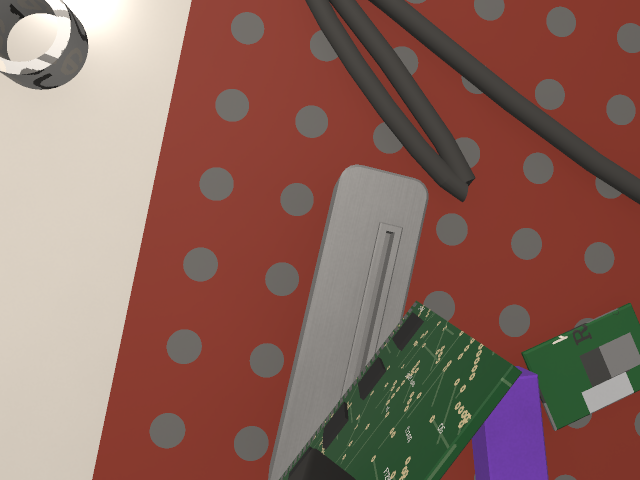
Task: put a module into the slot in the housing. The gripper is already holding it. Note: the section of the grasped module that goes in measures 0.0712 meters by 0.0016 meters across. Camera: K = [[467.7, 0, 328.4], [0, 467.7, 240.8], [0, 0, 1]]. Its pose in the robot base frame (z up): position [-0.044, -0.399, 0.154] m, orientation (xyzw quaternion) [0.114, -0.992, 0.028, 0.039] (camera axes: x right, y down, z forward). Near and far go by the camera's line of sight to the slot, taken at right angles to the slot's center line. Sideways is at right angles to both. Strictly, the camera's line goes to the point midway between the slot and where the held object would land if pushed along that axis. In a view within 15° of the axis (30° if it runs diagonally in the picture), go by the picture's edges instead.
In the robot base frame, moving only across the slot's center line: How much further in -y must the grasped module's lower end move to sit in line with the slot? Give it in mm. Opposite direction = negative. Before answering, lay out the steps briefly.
Move right ≈ 12.5 mm, along [-0.76, -0.65, 0.00]
Move away from the camera ≈ -7.6 mm, along [-0.65, 0.76, 0.00]
y: 12.5 × -0.65 + -7.6 × 0.76 = -13.9 mm
Final answer: 13.9

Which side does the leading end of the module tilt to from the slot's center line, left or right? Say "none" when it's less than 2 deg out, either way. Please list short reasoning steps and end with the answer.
Leading end at x=338, y=406
30 mm back along its center line: x=339, y=456
If it were straight, that would be at x=353, y=451
The difference has a component of 15.1 px left
At about 4.92 px/mm, that's 15.1 / 4.92 = 3.1 mm
Its tail end leans asin(3.1 / 30) = 6° that way, so its leading end points right
Final answer: right

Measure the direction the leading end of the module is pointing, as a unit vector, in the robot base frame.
[-0.08, -0.06, -0.99]

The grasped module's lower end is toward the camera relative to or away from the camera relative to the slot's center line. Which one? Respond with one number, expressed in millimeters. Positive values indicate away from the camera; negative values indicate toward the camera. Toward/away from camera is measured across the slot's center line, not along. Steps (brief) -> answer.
Leading end at x=338, y=406, slot at x=363, y=355
Gap along the axis ≈ 4.3 mm
Pushed straight in, it lands at x=336, y=402
Its miss has a component of 27.3 px away from the camera
Scale that way ≈ 3.57 px/mm
Offset = 27.3 / 3.57 = 7.6 mm
Final answer: 7.6

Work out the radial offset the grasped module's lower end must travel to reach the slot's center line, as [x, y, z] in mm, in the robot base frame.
[-4.5, -14.0, 0.0]

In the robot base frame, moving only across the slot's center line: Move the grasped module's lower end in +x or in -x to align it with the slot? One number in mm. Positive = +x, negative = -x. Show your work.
Move right ≈ 12.5 mm, along [-0.76, -0.65, 0.00]
Move away from the camera ≈ -7.6 mm, along [-0.65, 0.76, 0.00]
x: 12.5 × -0.76 + -7.6 × -0.65 = -4.6 mm
Final answer: -4.6

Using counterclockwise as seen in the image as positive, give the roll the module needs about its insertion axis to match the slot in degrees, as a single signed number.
24

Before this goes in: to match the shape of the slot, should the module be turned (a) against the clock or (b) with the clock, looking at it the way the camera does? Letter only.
a

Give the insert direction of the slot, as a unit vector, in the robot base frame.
[0.00, 0.00, -1.00]

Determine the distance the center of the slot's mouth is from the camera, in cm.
13.6 cm

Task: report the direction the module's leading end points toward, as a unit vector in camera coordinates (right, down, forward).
[0.01, 0.01, 1.00]

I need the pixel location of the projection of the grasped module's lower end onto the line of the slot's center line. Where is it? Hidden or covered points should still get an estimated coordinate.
x=365, y=359

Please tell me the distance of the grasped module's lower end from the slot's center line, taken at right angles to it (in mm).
14.7
